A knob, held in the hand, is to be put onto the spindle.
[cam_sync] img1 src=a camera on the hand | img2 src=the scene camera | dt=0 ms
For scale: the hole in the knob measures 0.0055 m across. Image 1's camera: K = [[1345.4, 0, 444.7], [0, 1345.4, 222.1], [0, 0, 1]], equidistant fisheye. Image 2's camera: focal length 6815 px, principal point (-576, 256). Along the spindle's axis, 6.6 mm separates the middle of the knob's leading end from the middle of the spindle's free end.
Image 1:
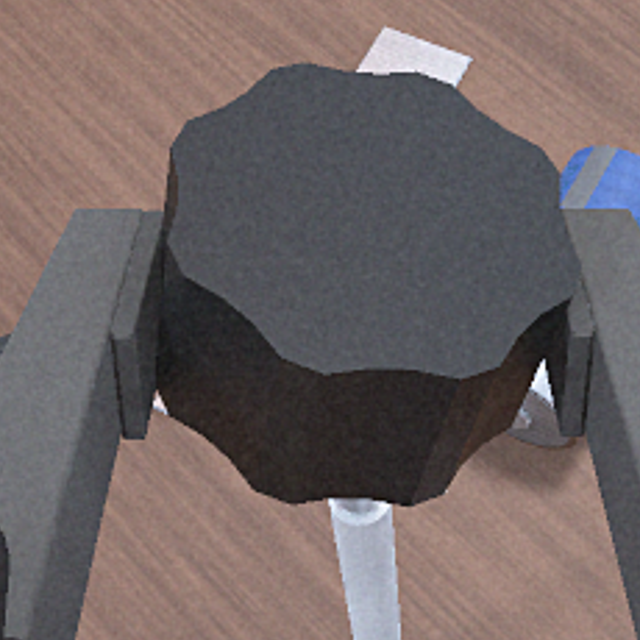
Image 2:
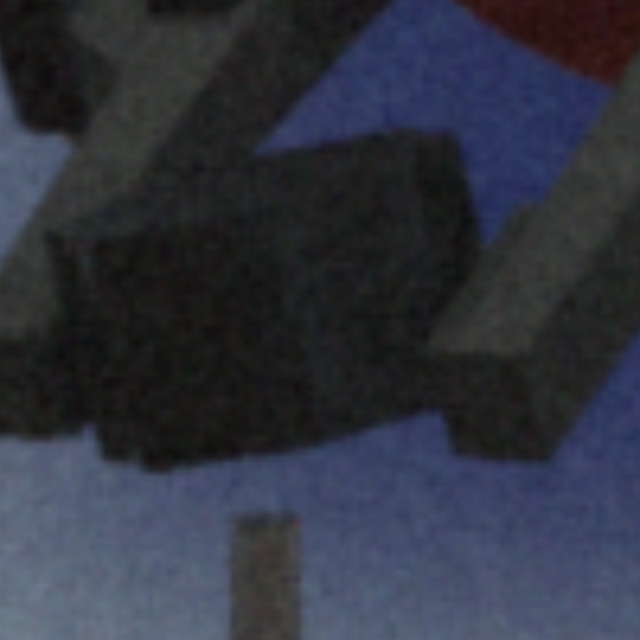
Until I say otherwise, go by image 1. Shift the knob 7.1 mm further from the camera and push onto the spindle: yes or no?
No. Tilt the knob's rear end 13 deg to the left and 5 deg nearer to the camera, pivoting on its leading end. Then make that move, and slide it straight on.
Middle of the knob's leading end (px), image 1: (337, 349)
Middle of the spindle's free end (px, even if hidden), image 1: (338, 316)
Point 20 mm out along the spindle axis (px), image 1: (323, 180)
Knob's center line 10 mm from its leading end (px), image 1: (357, 272)
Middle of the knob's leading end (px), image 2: (307, 413)
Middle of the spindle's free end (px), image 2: (266, 517)
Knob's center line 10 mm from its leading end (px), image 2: (274, 282)
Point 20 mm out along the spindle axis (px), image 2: (267, 245)
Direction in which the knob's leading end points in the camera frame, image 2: [0.25, 0.96, 0.11]
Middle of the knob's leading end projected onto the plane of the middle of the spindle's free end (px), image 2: (306, 501)
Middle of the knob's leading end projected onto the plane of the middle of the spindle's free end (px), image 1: (341, 387)

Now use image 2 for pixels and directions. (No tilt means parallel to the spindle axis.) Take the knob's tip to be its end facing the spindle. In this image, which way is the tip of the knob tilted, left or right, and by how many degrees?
Right, 14 degrees

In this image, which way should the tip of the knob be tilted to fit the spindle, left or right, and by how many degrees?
Left, 14 degrees

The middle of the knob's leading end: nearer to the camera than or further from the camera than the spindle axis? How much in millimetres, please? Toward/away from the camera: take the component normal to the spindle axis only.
6.5 mm further

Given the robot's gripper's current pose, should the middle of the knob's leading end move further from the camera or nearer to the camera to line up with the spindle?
Nearer
